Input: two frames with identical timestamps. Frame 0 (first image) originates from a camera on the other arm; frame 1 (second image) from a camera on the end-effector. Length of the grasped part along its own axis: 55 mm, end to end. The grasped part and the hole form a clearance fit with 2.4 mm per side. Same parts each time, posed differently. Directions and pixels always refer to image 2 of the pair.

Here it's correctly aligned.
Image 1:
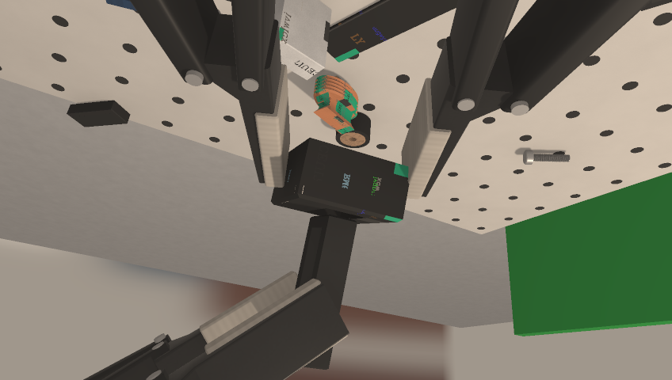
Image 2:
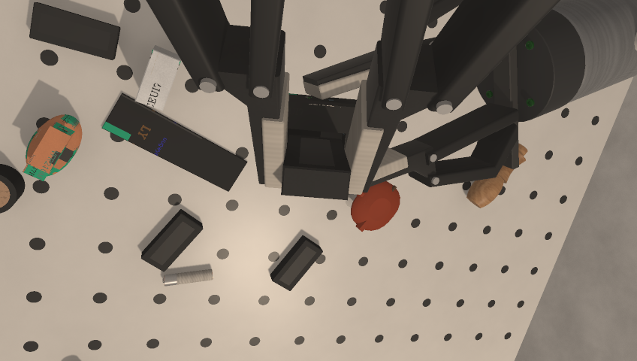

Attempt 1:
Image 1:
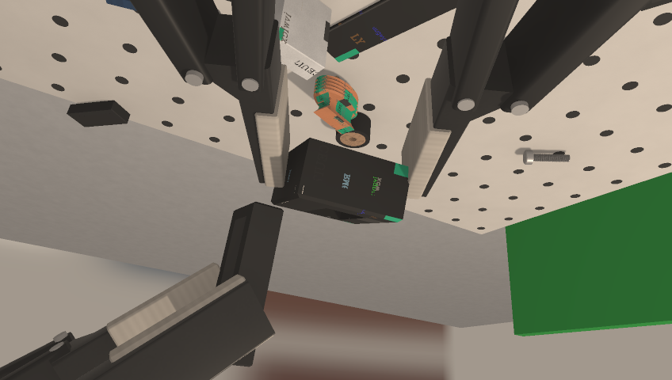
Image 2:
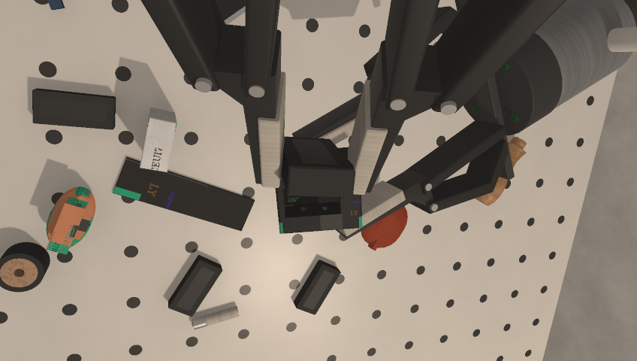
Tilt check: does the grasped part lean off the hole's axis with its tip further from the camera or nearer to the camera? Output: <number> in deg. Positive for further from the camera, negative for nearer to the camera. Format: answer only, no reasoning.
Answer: 0
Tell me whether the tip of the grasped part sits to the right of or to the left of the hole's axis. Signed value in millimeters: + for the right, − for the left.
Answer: -3
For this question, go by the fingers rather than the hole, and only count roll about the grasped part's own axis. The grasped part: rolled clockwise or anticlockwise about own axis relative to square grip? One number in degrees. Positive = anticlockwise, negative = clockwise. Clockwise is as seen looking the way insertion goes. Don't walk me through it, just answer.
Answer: 0
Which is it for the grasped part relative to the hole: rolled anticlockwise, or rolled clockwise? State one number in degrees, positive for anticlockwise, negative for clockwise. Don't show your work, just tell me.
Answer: -8
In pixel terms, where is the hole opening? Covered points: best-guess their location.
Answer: (312, 201)
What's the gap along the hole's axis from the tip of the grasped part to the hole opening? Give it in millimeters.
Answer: 5 mm

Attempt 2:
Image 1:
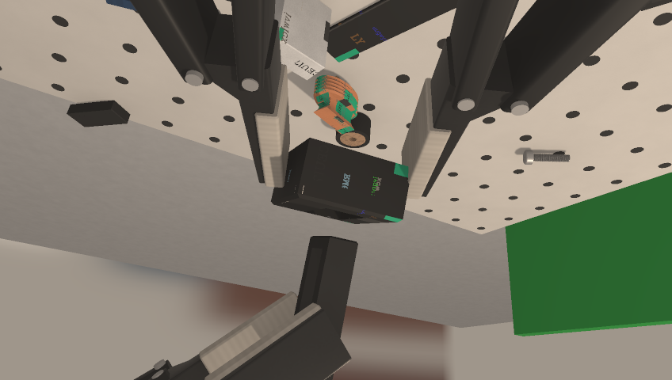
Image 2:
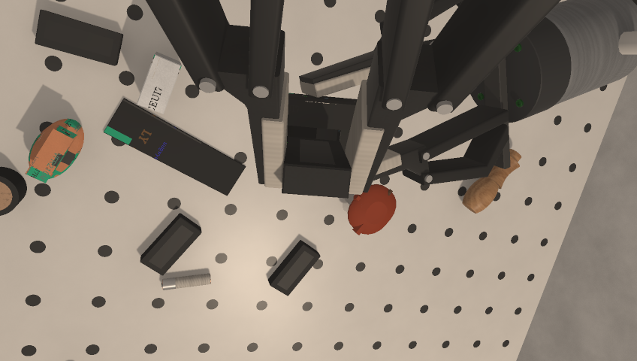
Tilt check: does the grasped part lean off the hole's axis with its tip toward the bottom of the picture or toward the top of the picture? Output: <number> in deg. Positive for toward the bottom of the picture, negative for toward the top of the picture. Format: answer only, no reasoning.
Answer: 0
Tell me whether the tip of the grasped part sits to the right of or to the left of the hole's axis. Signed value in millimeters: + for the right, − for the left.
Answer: 1
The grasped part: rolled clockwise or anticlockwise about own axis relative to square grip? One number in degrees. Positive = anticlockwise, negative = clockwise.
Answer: 0
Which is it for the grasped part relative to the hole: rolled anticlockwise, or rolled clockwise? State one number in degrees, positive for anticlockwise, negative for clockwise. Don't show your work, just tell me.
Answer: 0
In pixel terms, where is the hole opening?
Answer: (310, 143)
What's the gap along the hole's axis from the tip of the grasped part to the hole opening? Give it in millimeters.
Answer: 9 mm

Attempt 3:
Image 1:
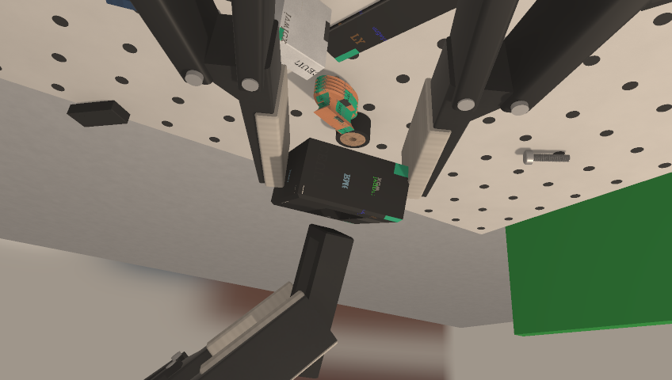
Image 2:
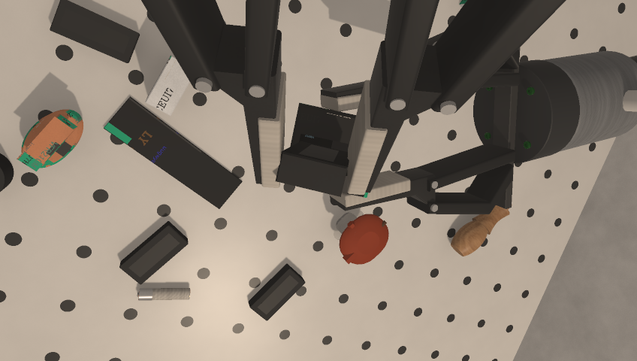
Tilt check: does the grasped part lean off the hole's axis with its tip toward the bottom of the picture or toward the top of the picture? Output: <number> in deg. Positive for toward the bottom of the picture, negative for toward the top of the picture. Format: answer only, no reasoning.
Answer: 2
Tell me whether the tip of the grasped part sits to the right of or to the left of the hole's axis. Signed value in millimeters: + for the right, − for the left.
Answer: -2
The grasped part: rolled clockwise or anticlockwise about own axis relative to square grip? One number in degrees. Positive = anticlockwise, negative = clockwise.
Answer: -8
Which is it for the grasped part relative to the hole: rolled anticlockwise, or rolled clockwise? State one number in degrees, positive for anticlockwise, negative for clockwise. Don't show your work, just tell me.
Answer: 0
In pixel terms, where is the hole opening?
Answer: (326, 155)
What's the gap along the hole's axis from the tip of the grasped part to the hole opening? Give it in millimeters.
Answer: 6 mm
